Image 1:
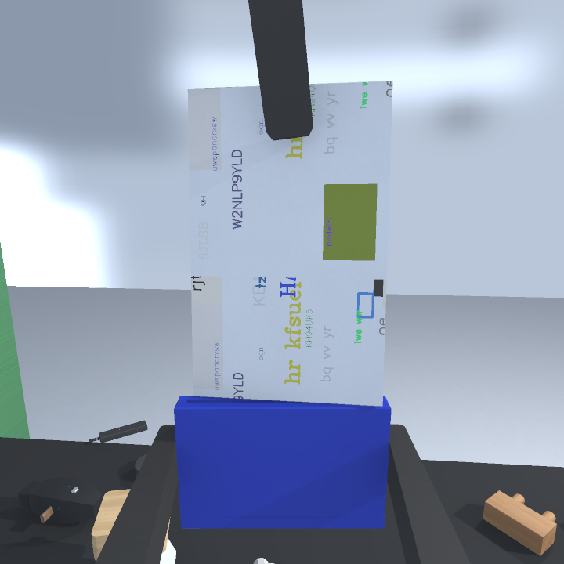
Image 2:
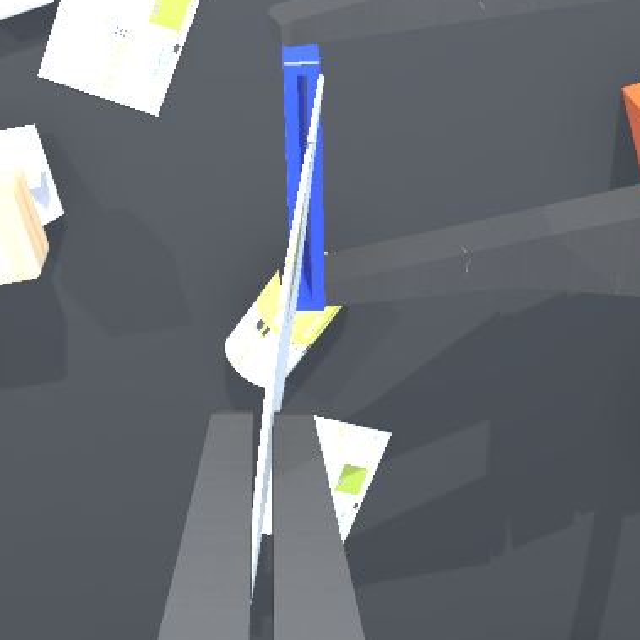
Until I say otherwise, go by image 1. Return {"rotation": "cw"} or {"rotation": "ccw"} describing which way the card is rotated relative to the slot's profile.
{"rotation": "cw"}

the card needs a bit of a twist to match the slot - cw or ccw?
ccw

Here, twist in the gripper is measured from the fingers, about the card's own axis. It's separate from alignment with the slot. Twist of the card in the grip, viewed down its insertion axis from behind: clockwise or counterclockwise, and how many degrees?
Clockwise 4.6°

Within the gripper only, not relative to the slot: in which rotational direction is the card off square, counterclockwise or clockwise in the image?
Clockwise

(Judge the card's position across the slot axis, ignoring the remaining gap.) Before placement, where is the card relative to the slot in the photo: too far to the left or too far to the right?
It's too far to the right.

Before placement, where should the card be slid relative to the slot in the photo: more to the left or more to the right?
It should be slid more to the left.

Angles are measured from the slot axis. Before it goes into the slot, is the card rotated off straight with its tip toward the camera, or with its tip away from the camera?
It's rotated with its tip toward the camera.
